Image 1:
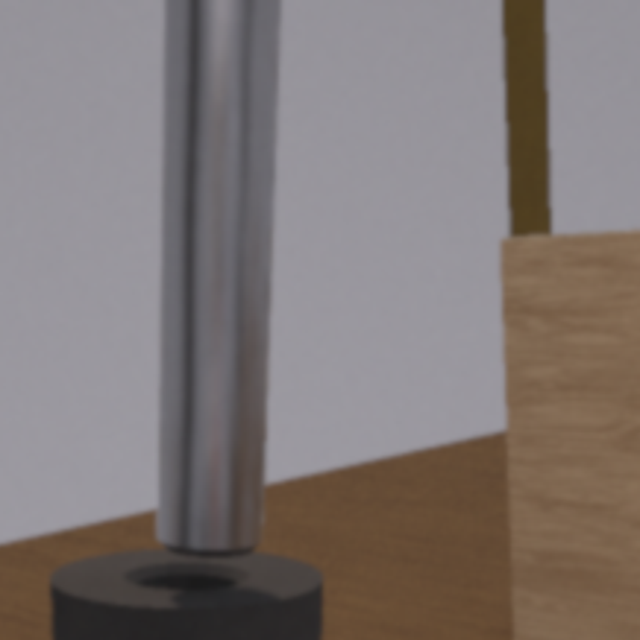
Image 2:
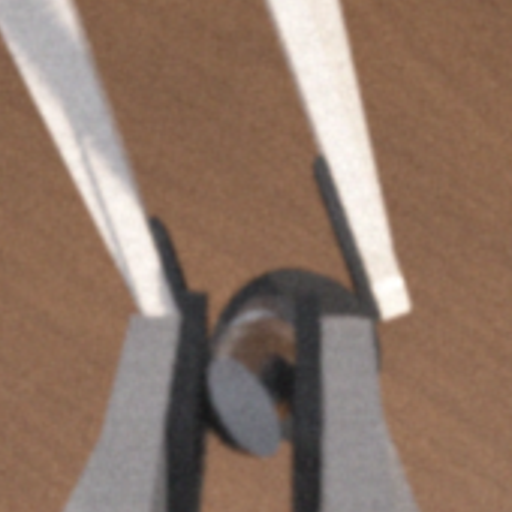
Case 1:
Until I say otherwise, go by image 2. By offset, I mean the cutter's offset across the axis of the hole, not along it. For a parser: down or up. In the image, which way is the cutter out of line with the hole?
up

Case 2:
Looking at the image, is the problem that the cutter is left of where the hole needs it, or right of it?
It's left of it.

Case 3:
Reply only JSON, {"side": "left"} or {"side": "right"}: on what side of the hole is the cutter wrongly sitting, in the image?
{"side": "left"}
